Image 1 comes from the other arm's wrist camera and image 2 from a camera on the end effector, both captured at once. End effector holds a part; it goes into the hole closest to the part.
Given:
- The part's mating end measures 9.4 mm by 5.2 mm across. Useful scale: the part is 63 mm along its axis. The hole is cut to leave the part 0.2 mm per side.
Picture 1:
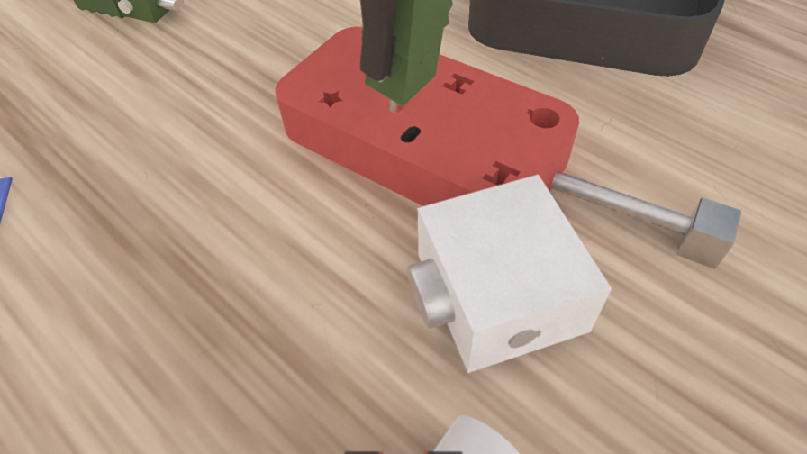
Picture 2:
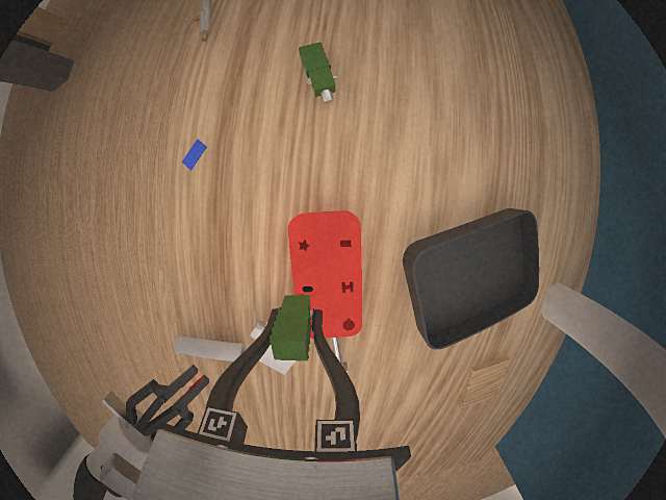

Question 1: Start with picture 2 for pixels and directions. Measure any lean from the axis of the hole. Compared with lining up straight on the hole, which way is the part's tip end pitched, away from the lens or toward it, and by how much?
Toward the lens, 8°

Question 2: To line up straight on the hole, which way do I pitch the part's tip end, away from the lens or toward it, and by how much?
Away from the lens, 8°

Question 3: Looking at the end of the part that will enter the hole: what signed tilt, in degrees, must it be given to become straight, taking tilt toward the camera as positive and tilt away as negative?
-8°

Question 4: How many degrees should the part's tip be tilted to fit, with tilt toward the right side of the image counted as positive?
2°

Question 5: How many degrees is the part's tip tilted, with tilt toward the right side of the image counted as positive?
-2°

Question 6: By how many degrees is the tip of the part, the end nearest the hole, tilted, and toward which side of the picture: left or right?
2° to the left

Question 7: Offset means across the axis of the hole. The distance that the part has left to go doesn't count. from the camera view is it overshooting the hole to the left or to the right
to the left
